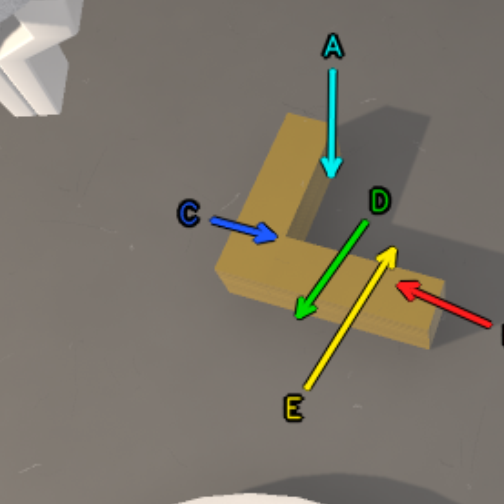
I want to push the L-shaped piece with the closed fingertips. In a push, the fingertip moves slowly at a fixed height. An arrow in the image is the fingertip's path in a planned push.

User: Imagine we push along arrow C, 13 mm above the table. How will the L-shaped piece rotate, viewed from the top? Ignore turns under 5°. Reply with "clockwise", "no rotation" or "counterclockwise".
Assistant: no rotation
